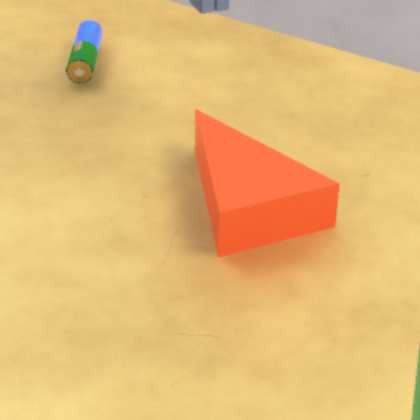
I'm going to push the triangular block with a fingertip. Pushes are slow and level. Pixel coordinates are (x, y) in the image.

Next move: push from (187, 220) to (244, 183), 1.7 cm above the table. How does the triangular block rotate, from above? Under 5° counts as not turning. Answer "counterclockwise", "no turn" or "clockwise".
counterclockwise
